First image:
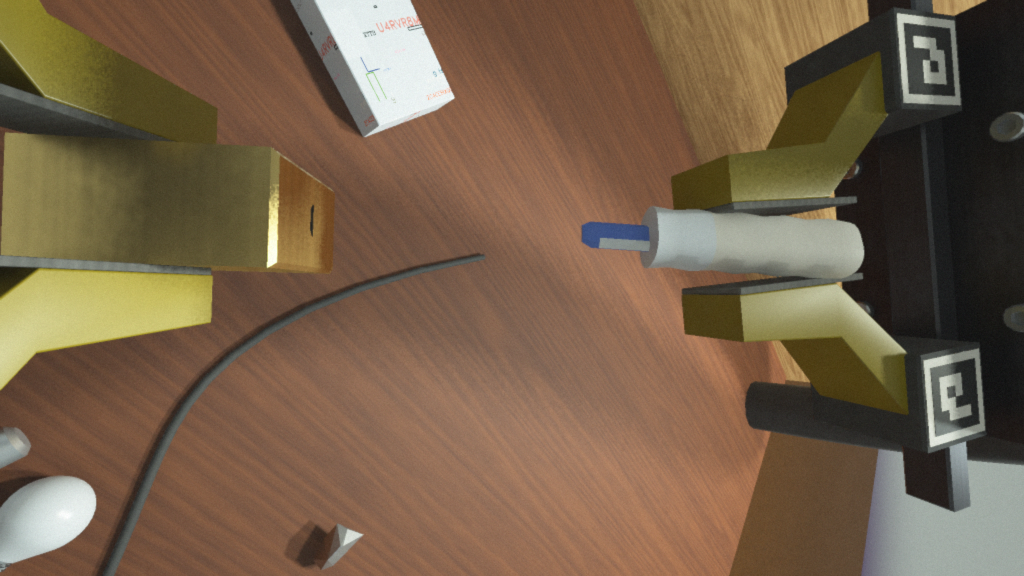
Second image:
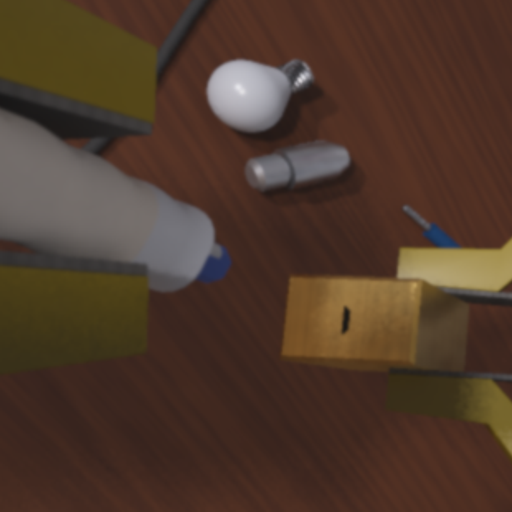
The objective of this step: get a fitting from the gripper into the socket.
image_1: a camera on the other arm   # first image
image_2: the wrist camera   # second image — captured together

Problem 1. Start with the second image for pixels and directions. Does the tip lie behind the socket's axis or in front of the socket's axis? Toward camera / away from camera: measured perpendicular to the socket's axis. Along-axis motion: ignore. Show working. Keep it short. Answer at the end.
The second image: tip at (225,269), socket at (346,320)
The first image: tip at (581,232), socket at (311,220)
Let g be the gap along the axis, d the offset away from the second image's camera, and s the offset downward in the second image
s ≈ -1.9 mm
In the second image it looks 15.3 mm out along the axis: 0.43 g + 0.9 d + 0.01 s = 15.3
In the first image it looks 40.5 mm out along the axis: 0.94 g + 0.31 d + 0.13 s = 40.5
Solving: g = 44.8 mm, d = -4.4 mm
Final answer: in front

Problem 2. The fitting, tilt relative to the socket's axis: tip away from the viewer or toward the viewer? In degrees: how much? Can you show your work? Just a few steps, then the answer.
If it were straight, the fitting would be seen about 34° from end-on
It's seen about 32° from end-on
Its rear end leans 34 - 32 = 2° toward the viewer, so its tip points away from the viewer
Final answer: 2° away

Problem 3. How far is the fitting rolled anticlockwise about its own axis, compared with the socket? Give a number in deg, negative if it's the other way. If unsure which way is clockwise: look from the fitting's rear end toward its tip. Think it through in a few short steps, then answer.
Across its tip, its midline runs from (220,280) to (231,258)
Matched to the socket, that would run from (223,281) to (227,257)
So it's rolled about 20° clockwise
Final answer: -20

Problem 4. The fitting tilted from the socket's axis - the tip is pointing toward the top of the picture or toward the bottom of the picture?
down
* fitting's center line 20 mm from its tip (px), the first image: (700,241)
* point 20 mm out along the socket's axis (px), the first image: (433,225)
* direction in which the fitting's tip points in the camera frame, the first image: [-1.00, -0.06, -0.04]
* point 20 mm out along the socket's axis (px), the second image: (291,304)
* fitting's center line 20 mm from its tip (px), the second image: (113,222)
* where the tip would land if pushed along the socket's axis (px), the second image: (369,316)
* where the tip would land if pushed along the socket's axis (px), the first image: (301,221)
